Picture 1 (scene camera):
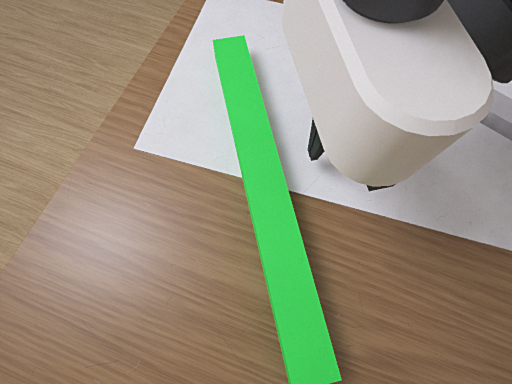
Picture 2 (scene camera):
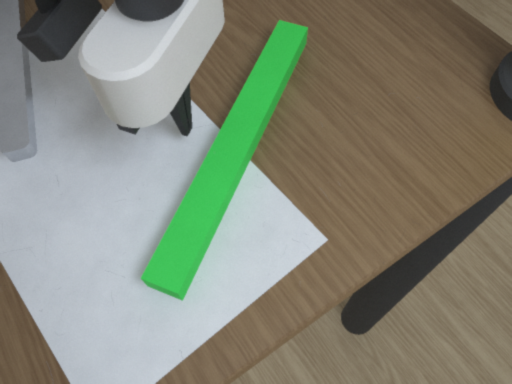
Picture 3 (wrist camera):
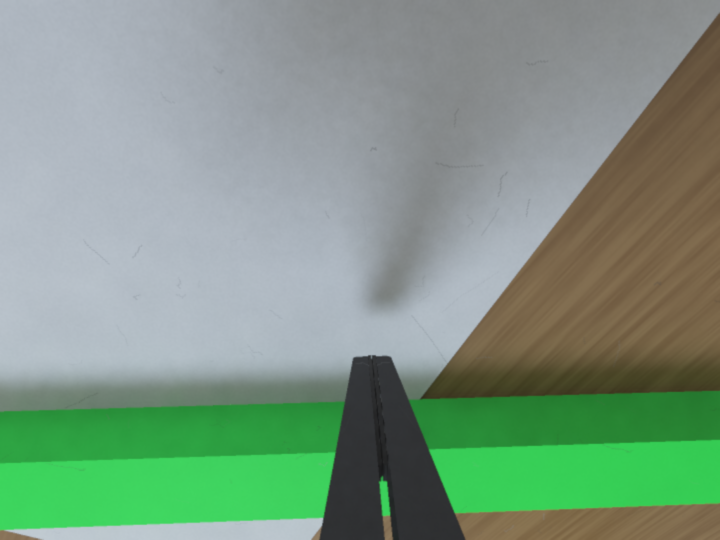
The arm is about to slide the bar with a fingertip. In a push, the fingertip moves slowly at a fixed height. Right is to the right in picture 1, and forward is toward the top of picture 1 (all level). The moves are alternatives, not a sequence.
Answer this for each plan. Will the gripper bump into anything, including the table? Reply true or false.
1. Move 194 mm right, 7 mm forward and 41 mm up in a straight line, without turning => false
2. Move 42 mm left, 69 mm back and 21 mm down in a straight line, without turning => true
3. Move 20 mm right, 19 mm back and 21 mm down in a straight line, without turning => true
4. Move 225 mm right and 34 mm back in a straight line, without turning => false
